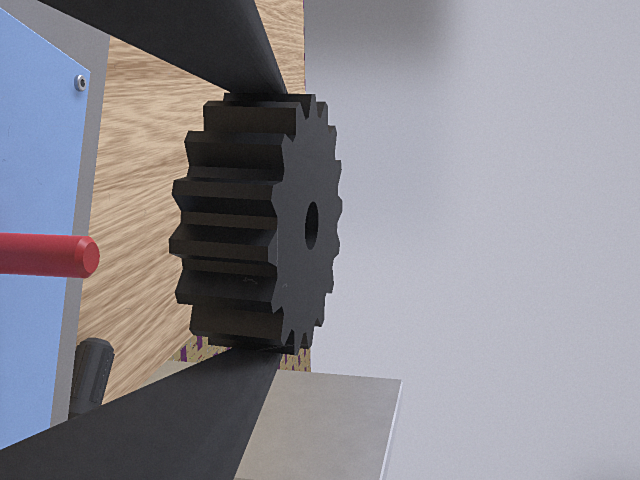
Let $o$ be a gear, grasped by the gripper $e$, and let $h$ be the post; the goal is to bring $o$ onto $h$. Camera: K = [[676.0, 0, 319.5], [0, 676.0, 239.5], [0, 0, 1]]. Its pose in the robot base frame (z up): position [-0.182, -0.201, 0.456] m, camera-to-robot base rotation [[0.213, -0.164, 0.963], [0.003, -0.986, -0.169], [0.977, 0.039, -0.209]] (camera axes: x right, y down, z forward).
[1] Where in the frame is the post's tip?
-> (91, 257)

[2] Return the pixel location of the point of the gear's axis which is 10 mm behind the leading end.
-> (276, 223)

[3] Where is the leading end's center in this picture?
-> (228, 220)

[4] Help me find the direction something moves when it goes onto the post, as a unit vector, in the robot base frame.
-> [0.00, 0.00, -1.00]

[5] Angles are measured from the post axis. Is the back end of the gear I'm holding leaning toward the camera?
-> Yes.

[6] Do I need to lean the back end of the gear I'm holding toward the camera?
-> No.

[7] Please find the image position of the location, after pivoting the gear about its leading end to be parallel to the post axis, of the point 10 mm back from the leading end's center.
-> (276, 221)

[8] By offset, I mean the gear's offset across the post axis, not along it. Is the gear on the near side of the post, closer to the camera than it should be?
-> Yes

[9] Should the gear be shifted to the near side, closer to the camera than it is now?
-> No

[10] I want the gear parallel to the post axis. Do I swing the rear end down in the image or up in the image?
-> Up

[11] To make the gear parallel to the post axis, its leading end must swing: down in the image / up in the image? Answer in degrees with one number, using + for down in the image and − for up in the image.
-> +2

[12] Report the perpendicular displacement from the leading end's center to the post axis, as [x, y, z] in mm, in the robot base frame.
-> [3.1, -9.7, 0.0]

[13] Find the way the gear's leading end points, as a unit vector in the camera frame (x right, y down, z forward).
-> [-0.96, -0.07, 0.26]

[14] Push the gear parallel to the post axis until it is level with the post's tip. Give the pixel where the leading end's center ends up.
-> (81, 214)

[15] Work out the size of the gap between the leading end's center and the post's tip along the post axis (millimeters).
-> 32.4

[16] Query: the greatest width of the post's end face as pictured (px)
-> 31

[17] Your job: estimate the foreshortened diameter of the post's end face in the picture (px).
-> 16

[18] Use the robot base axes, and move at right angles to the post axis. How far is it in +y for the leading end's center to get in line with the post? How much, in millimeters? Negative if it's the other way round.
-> -9.7

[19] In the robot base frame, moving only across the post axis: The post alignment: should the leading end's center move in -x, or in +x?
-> +x
